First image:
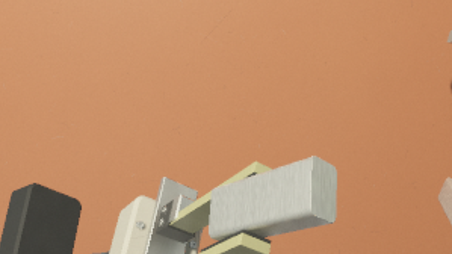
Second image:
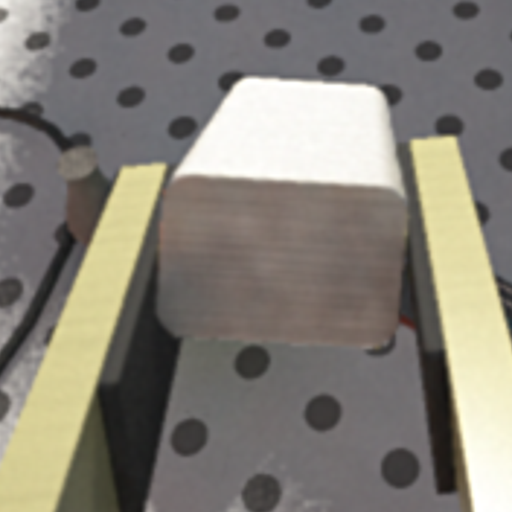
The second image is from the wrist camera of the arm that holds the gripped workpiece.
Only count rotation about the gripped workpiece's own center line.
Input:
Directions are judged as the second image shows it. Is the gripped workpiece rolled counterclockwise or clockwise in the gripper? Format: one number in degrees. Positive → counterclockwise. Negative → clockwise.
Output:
-9

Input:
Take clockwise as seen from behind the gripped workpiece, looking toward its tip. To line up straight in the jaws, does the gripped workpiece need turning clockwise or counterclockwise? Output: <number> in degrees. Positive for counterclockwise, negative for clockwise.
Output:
9

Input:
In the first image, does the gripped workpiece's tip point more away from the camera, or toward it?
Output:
Toward
